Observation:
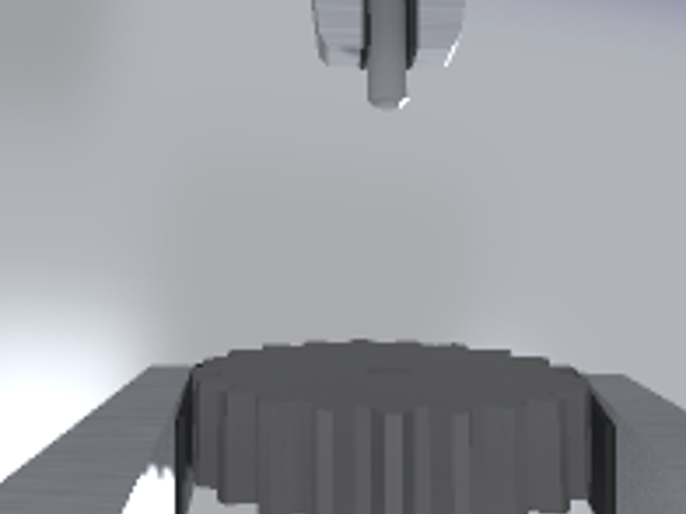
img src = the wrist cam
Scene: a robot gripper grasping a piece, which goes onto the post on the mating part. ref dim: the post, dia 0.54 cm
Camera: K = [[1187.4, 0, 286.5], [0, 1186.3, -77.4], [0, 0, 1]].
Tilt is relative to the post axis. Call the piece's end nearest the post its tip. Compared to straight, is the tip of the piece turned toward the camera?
Yes
